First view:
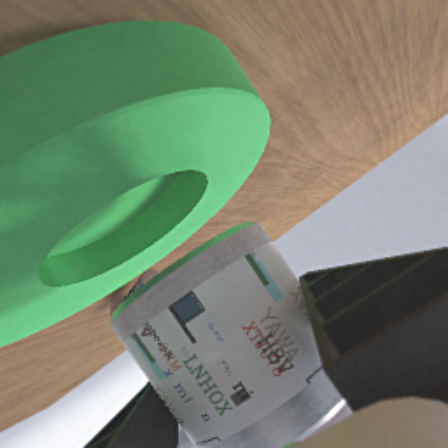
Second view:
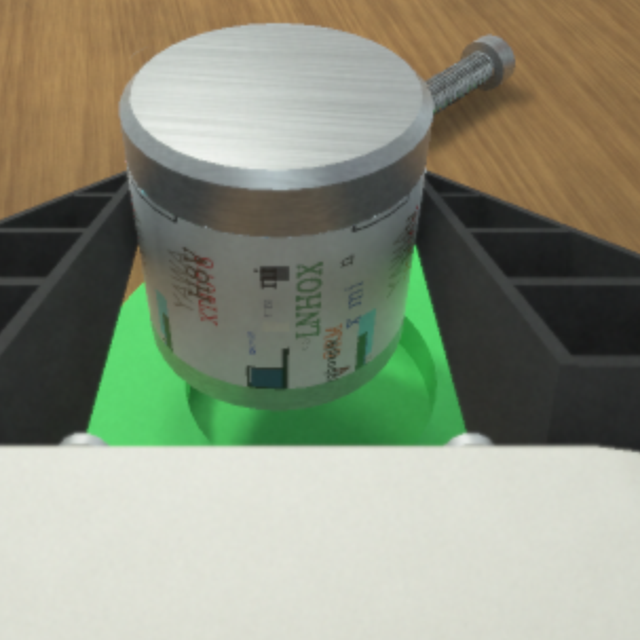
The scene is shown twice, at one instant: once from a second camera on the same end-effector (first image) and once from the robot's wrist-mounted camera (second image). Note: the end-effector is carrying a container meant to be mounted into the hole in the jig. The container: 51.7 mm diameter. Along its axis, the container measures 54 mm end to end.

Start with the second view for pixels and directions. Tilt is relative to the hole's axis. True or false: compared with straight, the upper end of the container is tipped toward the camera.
False

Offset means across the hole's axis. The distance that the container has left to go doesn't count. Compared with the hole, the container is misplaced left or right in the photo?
Left
